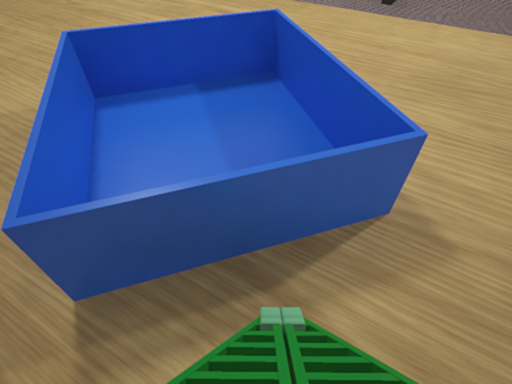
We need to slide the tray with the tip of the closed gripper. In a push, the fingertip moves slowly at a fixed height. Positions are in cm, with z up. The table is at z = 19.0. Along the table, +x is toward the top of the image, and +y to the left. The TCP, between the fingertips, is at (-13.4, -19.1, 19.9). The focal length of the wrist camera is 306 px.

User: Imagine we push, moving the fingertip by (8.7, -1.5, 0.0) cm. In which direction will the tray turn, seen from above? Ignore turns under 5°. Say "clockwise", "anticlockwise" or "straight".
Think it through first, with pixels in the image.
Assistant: The push goes from (280, 327) to (296, 185).
In the image, it goes mostly up.
The center of mass is at (207, 123). Projected to the push's height, it's at (209, 135).
The push's line passes right of the center of mass.
Pushing up, right of the center of mass, turns it counterclockwise.
Answer: anticlockwise

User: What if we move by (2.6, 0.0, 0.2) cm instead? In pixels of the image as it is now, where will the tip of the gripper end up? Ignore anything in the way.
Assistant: (277, 271)

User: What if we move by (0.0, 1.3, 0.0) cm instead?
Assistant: (251, 327)

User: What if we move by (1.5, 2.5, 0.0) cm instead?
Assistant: (224, 293)
